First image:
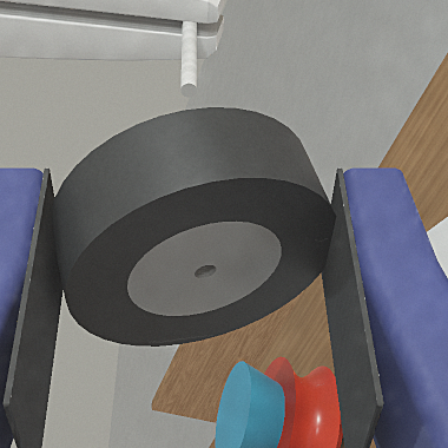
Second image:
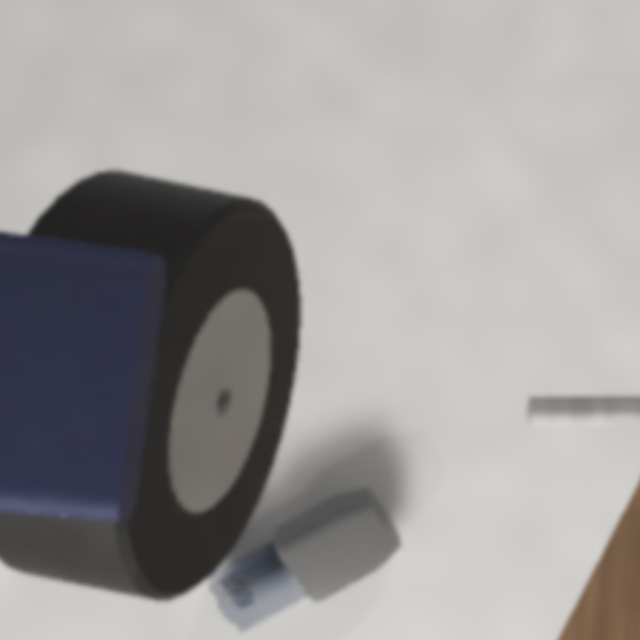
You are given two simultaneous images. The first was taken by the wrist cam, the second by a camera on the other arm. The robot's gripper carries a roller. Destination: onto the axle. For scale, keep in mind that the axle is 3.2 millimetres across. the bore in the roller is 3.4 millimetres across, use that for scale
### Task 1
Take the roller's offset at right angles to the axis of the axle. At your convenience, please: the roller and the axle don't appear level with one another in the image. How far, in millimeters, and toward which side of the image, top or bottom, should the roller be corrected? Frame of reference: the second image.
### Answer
Toward the bottom, 1.2 mm

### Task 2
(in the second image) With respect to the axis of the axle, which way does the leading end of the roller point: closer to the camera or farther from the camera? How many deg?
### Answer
closer, 16°

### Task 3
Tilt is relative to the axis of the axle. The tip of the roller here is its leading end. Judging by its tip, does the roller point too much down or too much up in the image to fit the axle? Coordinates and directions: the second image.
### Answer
down

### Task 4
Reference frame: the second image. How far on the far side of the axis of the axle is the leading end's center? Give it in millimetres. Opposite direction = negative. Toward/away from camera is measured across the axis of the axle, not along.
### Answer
-1.0

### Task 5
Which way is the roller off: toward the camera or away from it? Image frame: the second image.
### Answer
Toward the camera, 1.0 mm.

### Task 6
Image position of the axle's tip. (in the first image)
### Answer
(188, 90)

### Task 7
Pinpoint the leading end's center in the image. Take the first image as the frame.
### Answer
(181, 199)

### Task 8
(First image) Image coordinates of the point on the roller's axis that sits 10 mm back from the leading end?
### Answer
(197, 248)

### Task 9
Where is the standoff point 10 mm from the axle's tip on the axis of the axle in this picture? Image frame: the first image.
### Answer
(188, 119)

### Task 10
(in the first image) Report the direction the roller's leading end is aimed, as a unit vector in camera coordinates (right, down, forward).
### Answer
[-0.26, -0.76, 0.59]

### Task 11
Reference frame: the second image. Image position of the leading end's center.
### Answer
(224, 401)

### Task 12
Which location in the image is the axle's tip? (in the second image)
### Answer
(529, 410)

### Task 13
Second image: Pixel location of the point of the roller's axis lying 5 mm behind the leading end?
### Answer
(177, 391)

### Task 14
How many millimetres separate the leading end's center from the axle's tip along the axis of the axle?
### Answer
31.8 mm

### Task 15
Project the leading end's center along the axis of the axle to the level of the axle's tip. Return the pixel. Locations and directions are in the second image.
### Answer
(529, 399)

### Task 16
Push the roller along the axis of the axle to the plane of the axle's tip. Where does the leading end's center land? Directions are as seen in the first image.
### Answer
(183, 95)
